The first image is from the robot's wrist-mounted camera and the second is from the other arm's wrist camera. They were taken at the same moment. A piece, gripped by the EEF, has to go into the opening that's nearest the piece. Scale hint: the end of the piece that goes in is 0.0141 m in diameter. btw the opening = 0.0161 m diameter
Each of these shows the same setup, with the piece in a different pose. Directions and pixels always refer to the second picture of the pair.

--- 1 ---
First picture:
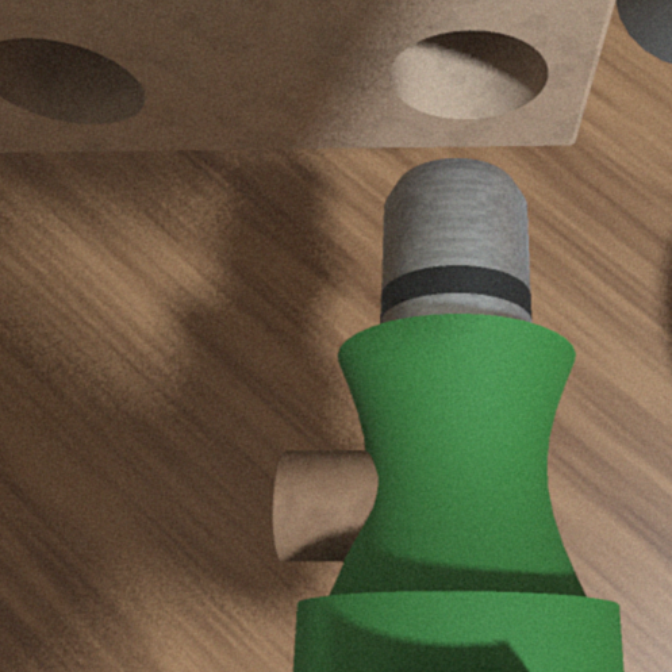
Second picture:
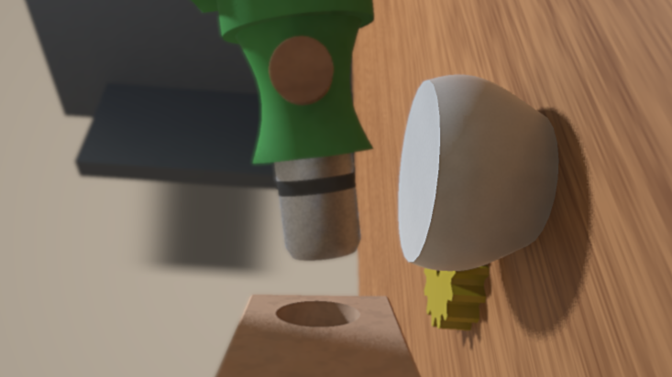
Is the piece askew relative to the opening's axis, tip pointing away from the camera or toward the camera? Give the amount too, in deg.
0°
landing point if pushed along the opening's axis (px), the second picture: [323, 315]
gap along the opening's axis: 1.20 cm

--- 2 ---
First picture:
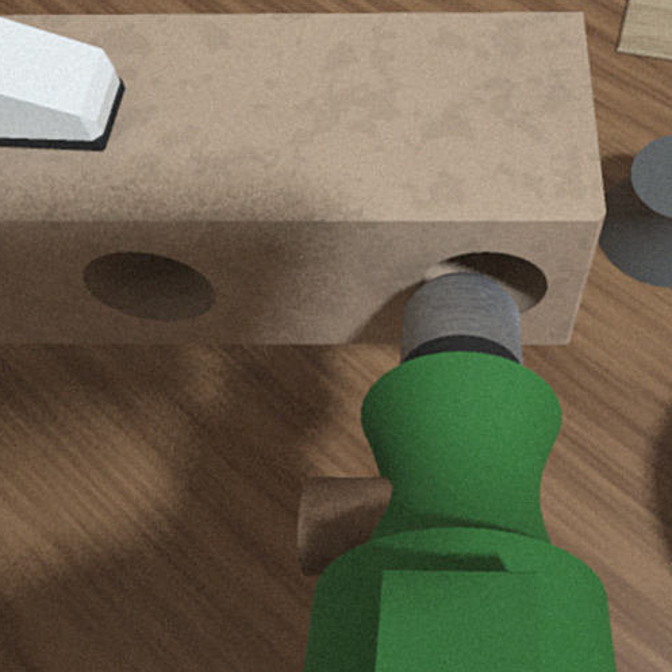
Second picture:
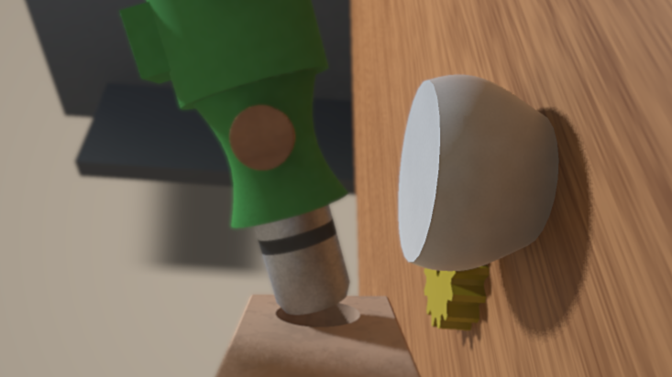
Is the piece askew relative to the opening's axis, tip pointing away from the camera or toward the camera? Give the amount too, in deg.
1° away
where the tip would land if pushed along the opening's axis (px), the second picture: [315, 317]
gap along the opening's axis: 0.32 cm

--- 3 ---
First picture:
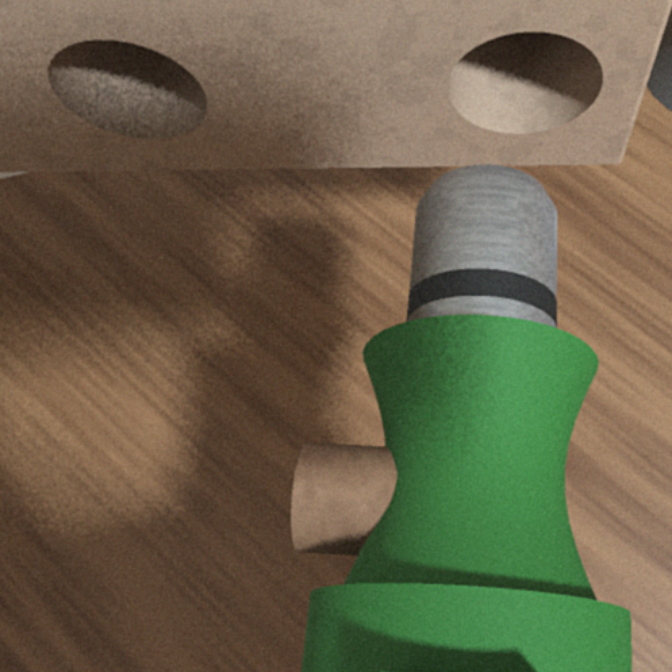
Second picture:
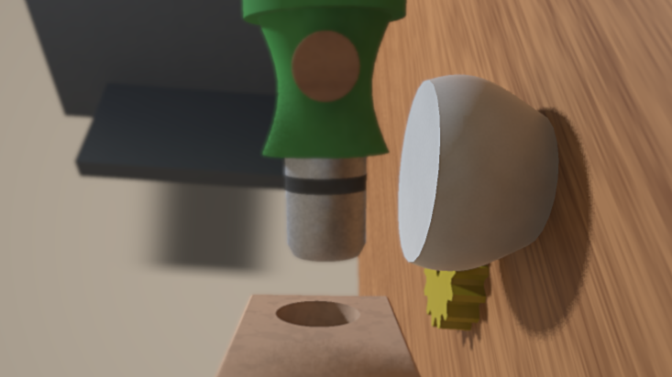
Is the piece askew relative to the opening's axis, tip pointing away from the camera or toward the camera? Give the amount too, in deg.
3° away
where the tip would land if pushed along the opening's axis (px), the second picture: [325, 320]
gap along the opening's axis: 1.26 cm
